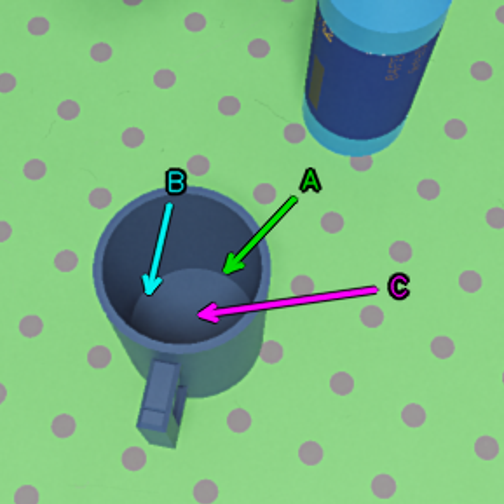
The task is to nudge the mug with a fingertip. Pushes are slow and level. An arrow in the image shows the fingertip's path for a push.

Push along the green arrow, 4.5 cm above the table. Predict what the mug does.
It slides along with almost no turn.
